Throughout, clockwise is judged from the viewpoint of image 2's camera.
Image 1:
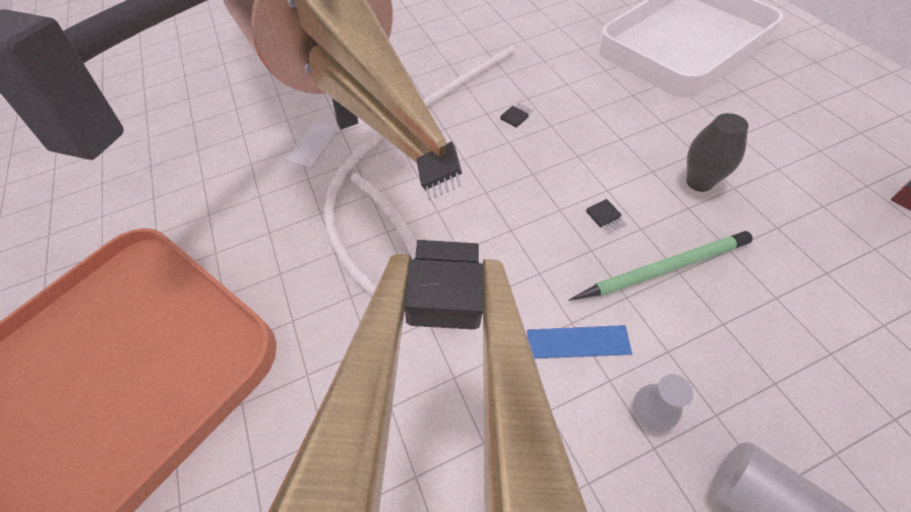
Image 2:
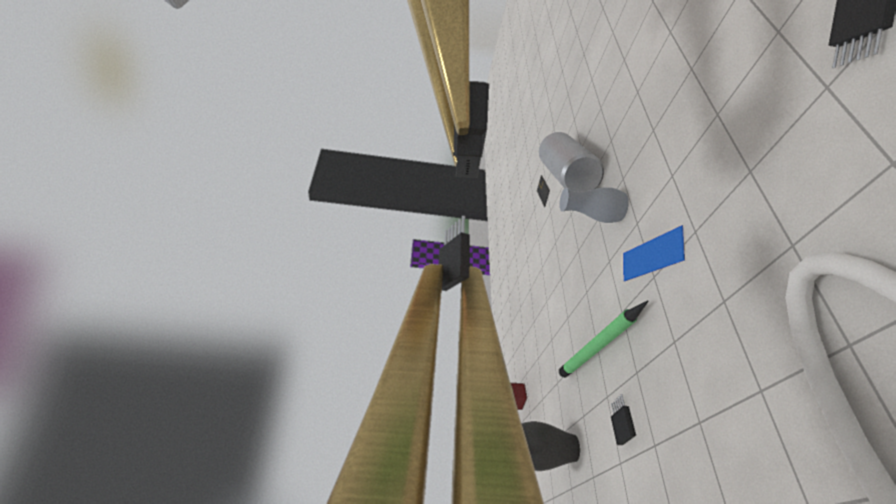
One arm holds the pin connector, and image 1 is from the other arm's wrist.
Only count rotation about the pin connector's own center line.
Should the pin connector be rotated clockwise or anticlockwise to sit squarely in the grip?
Anticlockwise
